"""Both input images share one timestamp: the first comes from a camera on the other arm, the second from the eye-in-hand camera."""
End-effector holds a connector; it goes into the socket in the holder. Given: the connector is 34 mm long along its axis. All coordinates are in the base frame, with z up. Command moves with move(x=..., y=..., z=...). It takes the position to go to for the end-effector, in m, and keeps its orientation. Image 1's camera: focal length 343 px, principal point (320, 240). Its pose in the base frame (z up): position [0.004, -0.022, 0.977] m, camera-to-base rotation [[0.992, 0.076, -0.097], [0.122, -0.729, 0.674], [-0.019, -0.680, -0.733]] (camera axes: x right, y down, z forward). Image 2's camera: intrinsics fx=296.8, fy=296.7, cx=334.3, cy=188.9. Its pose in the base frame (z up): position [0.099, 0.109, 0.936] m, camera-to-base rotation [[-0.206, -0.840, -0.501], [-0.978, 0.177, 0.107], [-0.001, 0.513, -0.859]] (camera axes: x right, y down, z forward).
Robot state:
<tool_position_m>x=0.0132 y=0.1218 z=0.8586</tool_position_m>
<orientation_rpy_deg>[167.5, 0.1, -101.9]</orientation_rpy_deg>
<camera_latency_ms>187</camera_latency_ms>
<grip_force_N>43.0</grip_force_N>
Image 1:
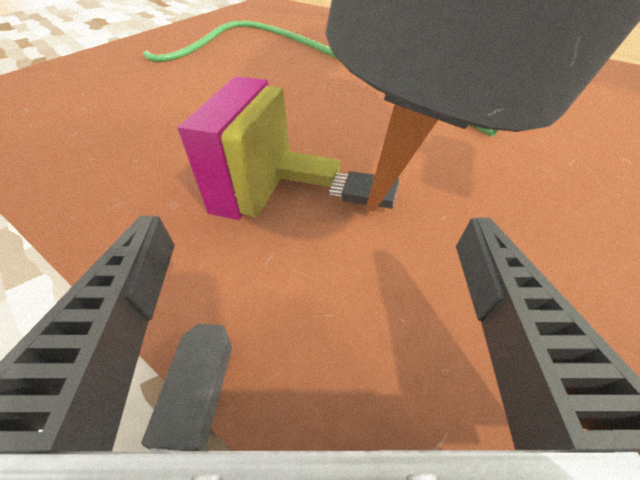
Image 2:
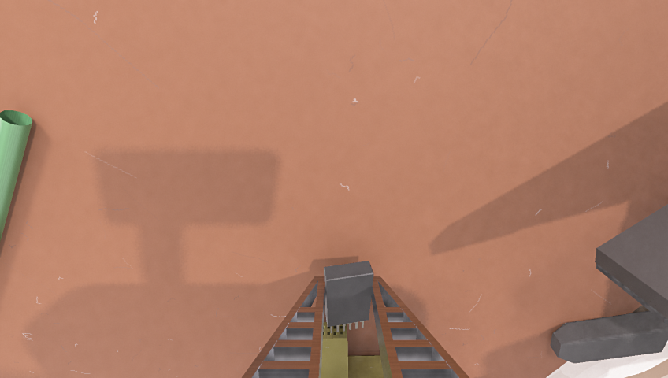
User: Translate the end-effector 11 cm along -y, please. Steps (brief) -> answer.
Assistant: Now at x=0.0132 y=0.1218 z=0.8586
Move by x=0.0000 y=-0.1100 z=0.0000
x: 0.0132 + 0.0000 = 0.0132
y: 0.1218 - 0.1100 = 0.0118
z: 0.8586 + 0.0000 = 0.8586
Final answer: move(x=0.0132, y=0.0118, z=0.8586)
